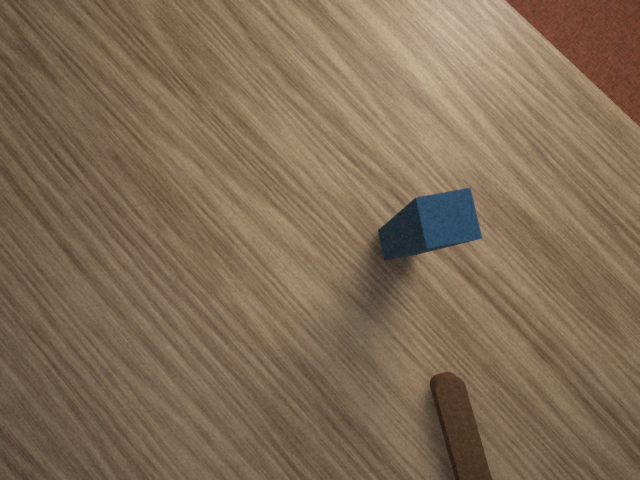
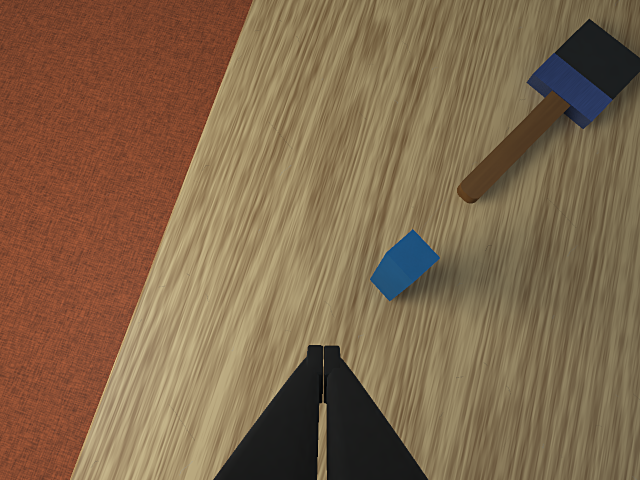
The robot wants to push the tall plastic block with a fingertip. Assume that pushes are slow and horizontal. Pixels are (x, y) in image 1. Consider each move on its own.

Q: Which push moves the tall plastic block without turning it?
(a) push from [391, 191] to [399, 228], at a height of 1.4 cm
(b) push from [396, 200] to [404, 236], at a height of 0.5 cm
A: (a)

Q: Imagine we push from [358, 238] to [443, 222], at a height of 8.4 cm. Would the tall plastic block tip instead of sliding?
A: Yes

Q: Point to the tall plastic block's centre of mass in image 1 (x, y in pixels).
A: [416, 233]
